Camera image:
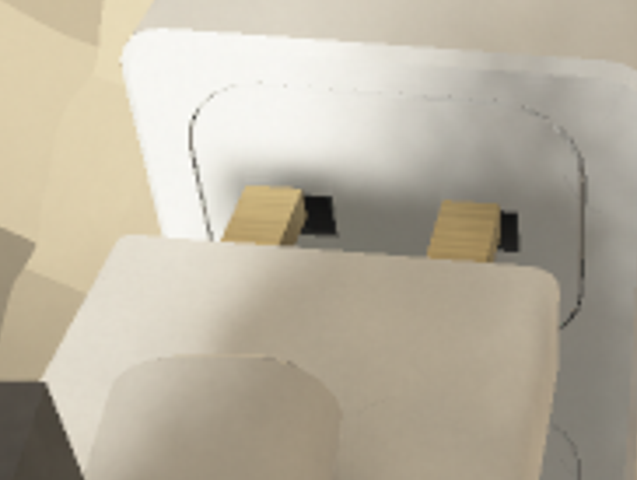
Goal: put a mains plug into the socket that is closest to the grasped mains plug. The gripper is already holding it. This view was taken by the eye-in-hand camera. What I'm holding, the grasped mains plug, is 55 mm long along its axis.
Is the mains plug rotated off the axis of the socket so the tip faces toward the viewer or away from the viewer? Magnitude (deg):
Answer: 0 deg
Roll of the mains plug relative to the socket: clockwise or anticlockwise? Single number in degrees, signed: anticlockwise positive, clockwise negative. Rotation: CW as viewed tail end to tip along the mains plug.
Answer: 0
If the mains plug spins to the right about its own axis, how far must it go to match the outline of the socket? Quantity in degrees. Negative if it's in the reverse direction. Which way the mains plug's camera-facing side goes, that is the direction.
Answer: 0
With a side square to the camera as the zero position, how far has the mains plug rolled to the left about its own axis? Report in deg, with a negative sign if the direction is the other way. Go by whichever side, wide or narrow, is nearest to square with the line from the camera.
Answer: 20
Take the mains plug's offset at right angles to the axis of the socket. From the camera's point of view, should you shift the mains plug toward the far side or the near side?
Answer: The far side
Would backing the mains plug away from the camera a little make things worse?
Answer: No
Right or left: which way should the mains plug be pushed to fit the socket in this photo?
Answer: It should be pushed to the right.
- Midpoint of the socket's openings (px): [391, 222]
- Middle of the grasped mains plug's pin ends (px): [374, 205]
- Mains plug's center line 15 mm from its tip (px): [342, 297]
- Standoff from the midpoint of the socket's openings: 6.8 mm
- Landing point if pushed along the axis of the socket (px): [387, 168]
